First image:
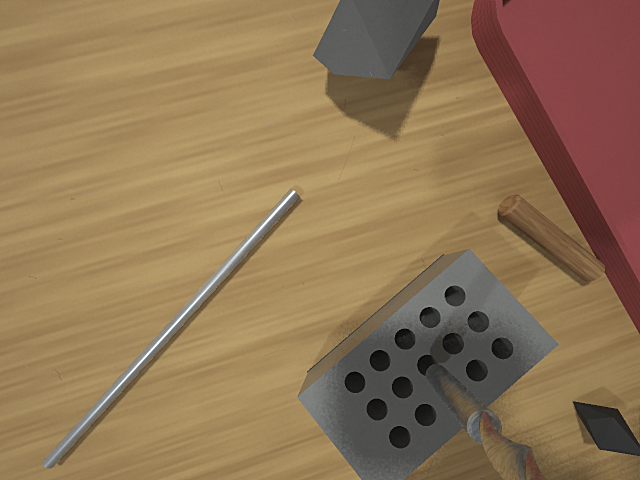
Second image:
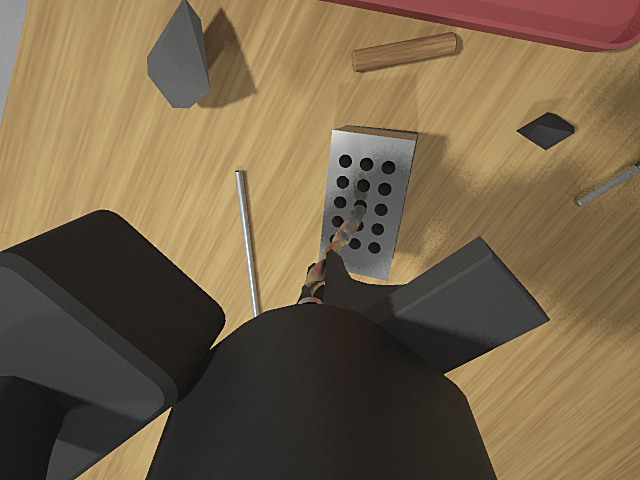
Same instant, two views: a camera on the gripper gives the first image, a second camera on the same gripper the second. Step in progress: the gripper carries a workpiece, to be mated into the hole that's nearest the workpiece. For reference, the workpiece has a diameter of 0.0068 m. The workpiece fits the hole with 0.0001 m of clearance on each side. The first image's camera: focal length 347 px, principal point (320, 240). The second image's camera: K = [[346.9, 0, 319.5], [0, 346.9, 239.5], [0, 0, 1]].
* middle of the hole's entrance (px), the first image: (427, 365)
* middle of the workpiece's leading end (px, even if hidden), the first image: (436, 374)
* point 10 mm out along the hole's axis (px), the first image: (435, 373)
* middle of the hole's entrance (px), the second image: (360, 206)
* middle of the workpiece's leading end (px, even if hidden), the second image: (359, 210)
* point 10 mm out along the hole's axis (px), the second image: (356, 211)
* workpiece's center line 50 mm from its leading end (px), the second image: (336, 247)
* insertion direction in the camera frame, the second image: [0.28, -0.36, 0.89]
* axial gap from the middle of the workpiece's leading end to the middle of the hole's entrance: 8.2 mm
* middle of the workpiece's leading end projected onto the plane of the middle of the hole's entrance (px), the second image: (362, 206)
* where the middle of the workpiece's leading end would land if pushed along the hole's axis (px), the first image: (430, 368)

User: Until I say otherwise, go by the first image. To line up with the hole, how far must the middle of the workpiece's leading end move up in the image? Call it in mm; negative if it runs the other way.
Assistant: 0.8

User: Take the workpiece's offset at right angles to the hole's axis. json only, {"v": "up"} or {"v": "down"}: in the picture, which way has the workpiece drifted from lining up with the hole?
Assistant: {"v": "down"}

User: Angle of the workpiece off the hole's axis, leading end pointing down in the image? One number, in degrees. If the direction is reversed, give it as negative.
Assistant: 0

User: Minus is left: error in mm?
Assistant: 0.7 mm

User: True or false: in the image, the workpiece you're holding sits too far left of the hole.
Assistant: False
